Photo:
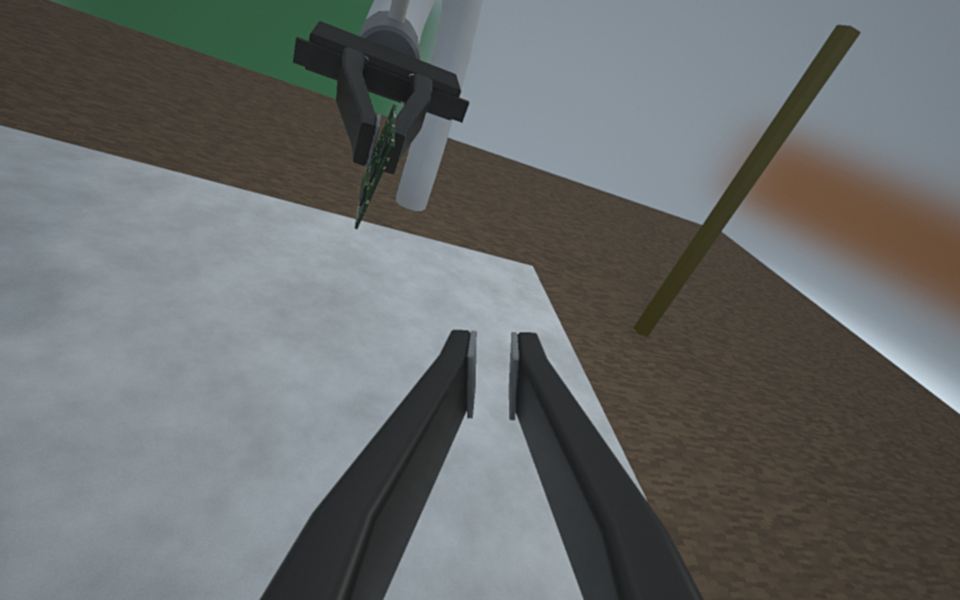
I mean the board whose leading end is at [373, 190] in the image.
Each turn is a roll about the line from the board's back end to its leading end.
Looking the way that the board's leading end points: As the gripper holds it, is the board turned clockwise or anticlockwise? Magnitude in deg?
anticlockwise, 8°

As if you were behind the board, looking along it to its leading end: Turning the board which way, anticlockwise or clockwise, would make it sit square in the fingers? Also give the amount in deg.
clockwise, 8°

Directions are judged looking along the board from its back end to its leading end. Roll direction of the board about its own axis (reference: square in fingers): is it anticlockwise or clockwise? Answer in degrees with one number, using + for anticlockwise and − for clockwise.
8

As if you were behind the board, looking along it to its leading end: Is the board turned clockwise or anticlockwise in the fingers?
anticlockwise
